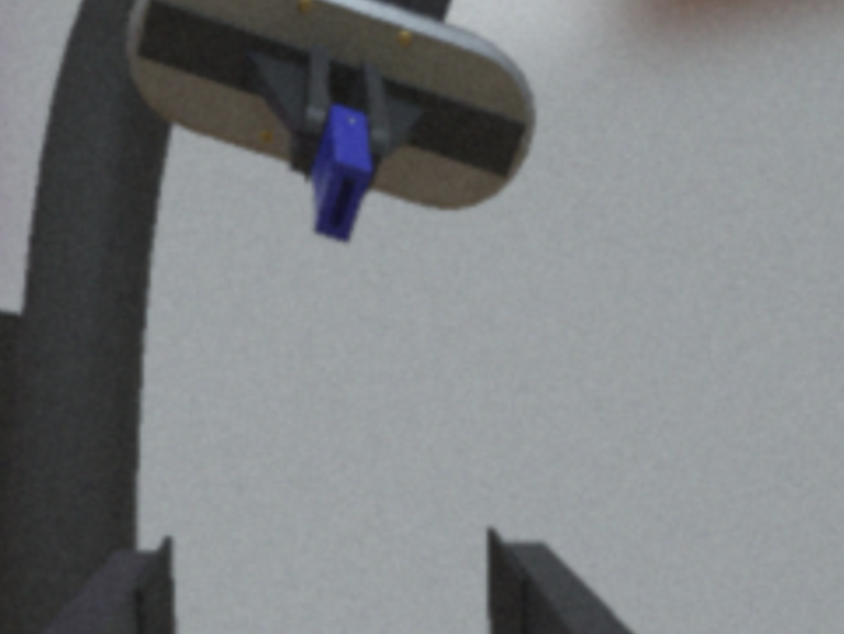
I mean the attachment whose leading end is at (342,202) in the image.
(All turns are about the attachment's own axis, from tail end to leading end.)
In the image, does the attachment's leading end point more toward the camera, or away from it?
toward
